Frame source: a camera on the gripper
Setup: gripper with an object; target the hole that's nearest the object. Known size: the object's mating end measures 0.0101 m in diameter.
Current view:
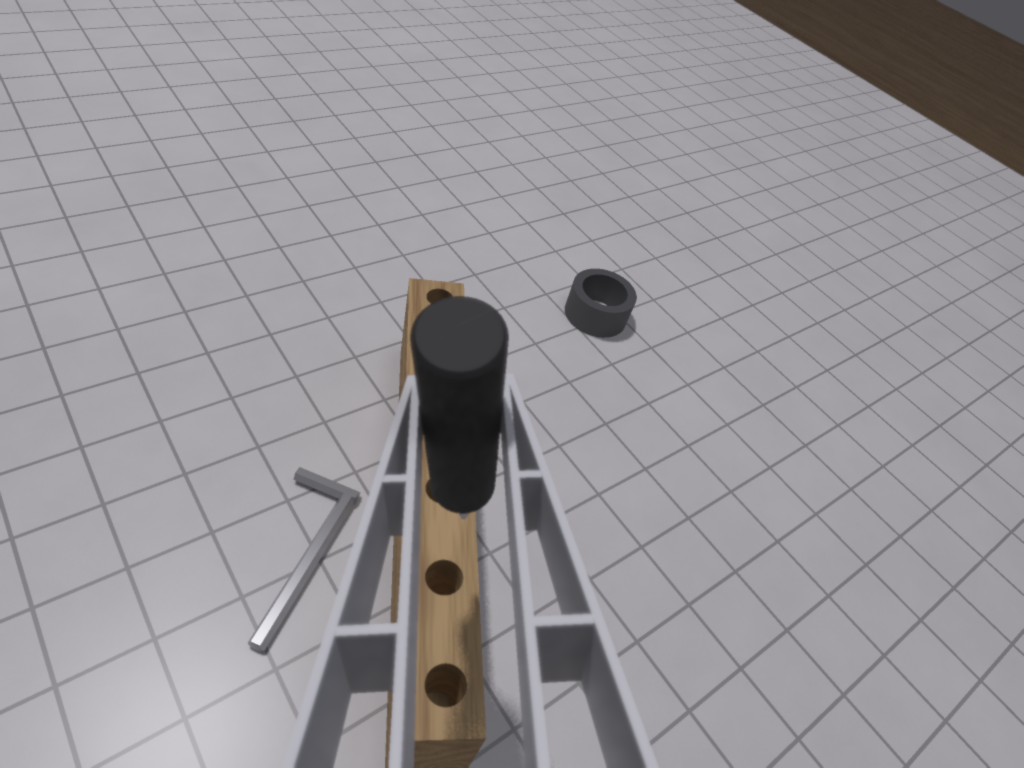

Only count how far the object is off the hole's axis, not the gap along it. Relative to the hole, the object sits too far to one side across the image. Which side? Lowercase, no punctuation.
right

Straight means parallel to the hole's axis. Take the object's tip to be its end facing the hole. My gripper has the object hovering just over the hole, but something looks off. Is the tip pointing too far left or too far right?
Too far right.

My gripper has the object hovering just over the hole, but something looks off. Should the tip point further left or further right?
Further left.

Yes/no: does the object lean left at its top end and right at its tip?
yes

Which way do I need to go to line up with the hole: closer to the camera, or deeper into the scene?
Closer to the camera.

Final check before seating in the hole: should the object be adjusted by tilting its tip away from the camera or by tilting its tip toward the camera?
It should be adjusted by tilting its tip 14° toward the camera.
